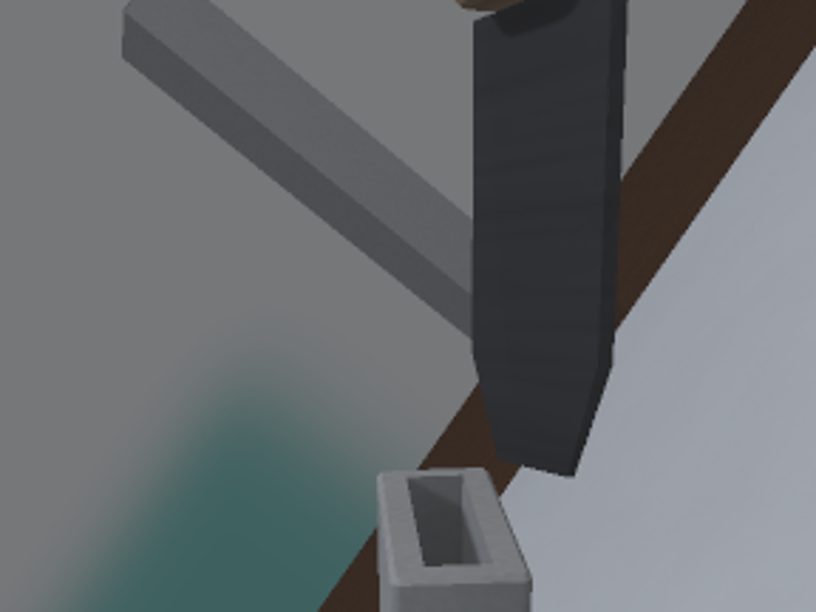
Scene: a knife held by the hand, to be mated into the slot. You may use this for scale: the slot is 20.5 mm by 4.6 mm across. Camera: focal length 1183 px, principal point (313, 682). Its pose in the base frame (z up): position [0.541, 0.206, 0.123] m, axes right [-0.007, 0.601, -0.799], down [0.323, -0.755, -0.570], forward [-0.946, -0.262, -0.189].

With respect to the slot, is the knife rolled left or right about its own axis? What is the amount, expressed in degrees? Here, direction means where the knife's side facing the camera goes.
22.8° right
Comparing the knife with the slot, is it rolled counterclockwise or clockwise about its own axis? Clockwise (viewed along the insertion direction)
Counterclockwise
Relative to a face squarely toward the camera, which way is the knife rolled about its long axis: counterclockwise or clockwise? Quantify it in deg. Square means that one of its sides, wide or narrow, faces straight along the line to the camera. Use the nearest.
32.0° counterclockwise
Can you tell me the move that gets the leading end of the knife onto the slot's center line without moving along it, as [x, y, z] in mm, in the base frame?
[3.0, -4.8, 5.2]
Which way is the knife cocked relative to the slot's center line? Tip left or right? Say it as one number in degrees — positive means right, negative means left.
0.9
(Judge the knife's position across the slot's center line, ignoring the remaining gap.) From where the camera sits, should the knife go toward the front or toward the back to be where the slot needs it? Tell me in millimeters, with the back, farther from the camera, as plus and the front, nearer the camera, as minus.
-4.0 mm
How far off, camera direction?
4.0 mm too far from the camera.
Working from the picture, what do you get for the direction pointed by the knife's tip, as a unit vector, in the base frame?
[-0.01, -0.77, -0.63]
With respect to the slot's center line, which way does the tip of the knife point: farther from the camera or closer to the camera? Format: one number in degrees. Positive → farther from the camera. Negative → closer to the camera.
-6.9
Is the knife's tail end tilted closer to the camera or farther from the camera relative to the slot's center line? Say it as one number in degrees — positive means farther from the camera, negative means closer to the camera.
6.9
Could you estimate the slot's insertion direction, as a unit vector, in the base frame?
[-0.13, -0.77, -0.63]
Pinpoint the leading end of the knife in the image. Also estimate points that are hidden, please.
(534, 468)
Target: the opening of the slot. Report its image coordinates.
(445, 516)
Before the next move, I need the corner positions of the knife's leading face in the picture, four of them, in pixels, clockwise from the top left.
(498, 460), (504, 459), (574, 476), (567, 477)
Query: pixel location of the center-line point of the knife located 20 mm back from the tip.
(540, 181)
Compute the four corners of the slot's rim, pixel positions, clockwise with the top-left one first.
(406, 477), (462, 475), (493, 564), (423, 566)
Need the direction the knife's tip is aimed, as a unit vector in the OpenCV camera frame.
[0.04, 0.94, 0.33]
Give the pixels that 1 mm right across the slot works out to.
13.5
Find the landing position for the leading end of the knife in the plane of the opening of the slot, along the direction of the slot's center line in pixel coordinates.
(533, 499)
